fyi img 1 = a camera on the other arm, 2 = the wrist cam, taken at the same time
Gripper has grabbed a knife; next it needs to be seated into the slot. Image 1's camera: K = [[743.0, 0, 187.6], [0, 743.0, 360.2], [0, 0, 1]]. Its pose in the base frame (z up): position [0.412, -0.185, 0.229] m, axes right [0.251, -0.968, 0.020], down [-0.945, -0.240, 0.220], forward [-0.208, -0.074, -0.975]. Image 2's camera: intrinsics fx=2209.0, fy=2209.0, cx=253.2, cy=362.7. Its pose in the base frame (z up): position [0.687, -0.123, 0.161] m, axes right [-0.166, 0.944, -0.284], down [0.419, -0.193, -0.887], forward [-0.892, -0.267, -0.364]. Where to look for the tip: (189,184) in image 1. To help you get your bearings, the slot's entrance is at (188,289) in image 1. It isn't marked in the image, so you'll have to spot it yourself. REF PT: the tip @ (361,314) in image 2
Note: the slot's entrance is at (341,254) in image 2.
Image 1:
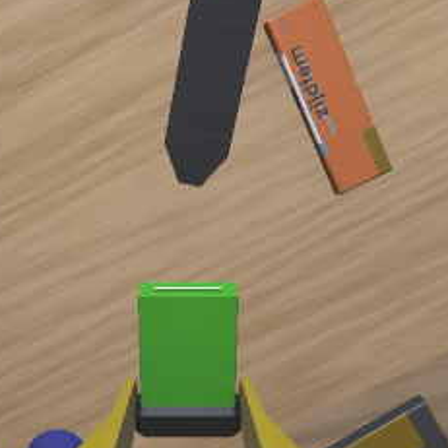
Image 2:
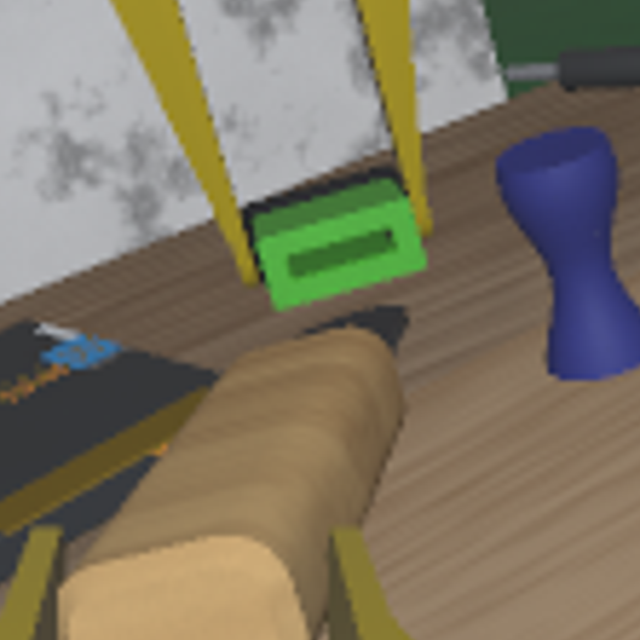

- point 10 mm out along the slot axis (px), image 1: (188,247)
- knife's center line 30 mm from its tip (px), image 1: (216,44)
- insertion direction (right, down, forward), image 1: [0.00, 0.92, 0.40]
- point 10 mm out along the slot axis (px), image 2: (346,264)
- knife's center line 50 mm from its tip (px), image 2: (309,405)
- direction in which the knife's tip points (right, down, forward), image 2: [0.16, -0.23, 0.96]
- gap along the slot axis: 23 mm
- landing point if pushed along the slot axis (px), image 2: (349,288)
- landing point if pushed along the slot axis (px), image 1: (189,282)
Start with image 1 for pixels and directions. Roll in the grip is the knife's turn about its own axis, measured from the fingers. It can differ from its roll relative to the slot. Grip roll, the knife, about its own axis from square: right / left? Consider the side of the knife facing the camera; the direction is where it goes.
right
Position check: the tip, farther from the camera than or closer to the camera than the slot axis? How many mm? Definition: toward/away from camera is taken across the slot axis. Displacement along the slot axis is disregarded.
farther, 5 mm
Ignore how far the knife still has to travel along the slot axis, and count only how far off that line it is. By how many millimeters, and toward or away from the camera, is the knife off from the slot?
5 mm away from the camera.
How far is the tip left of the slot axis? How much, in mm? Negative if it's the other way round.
0
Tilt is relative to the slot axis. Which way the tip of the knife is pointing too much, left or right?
It points too much to the left.
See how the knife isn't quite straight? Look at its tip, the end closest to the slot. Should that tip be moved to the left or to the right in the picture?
Right
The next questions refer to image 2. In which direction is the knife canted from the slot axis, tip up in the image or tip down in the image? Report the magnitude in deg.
up, 3°
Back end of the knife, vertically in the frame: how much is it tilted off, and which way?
3°, down
